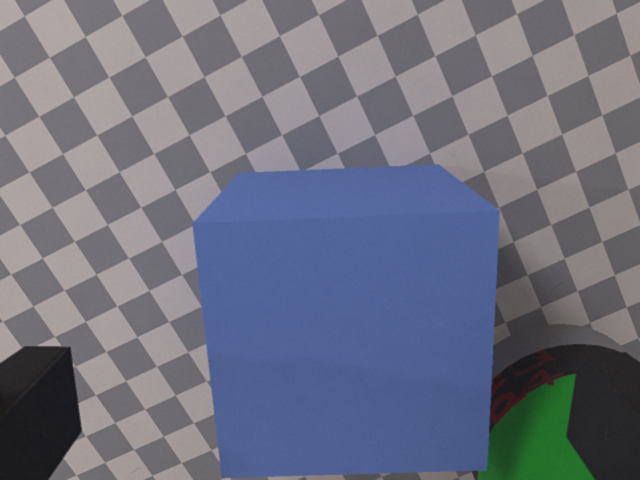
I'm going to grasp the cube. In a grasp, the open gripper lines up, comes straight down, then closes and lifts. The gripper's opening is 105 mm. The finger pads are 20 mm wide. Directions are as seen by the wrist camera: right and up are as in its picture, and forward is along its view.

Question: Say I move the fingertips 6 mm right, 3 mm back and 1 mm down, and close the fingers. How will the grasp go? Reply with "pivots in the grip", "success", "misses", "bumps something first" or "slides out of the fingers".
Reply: misses

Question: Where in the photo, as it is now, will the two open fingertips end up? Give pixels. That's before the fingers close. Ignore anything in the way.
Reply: (98, 398) and (605, 404)

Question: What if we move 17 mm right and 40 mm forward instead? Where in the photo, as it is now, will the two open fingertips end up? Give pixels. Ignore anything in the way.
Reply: (198, 350) and (567, 354)

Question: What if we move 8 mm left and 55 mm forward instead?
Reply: (130, 341) and (466, 344)

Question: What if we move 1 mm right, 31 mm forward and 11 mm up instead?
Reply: (130, 318) and (520, 321)
